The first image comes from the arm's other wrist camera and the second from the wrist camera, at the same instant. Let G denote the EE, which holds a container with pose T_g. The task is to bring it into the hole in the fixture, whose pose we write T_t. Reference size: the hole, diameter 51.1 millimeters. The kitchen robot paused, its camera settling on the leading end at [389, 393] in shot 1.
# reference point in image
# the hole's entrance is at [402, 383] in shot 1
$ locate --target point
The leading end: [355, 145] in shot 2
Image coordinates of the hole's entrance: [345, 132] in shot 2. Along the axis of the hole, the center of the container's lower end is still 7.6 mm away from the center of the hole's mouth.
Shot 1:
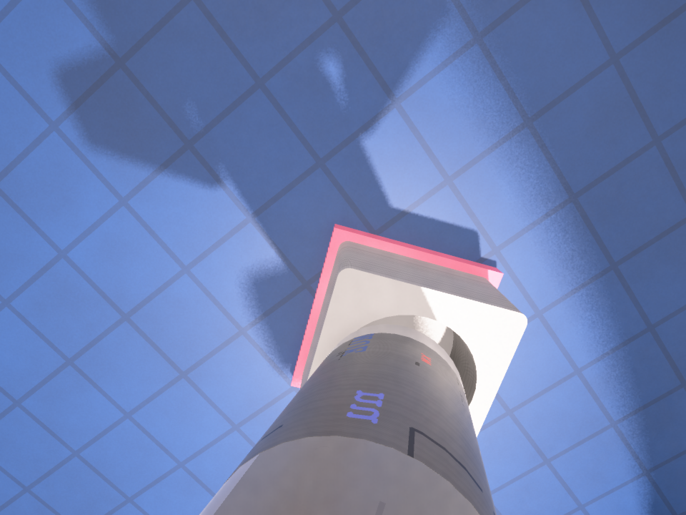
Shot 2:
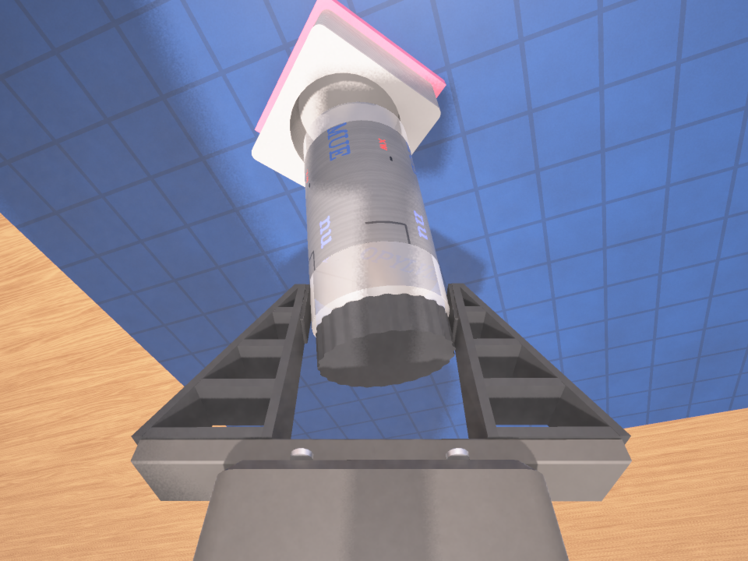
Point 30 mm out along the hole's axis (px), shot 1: [418, 447]
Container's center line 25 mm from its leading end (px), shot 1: [381, 430]
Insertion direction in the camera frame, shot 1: [0.00, -0.28, 0.96]
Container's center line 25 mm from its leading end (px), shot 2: [361, 184]
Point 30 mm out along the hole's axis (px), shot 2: [341, 161]
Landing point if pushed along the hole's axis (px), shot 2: [356, 138]
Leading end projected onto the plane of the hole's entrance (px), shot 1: [387, 379]

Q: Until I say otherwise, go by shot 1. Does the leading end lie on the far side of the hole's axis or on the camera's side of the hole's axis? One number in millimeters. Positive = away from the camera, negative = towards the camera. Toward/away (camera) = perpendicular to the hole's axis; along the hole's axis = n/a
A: -2.5

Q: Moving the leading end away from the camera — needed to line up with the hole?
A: Yes

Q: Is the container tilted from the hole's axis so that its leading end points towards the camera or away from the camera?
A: Away

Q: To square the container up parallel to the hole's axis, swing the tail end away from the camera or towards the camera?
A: Away

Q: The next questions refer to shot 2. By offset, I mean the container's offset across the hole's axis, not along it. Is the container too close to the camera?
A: No.

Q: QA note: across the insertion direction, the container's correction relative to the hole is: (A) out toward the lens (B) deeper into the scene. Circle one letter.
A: A

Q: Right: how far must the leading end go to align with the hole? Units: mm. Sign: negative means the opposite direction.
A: -5.0

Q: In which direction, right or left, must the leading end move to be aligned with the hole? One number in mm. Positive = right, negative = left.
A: -5.0
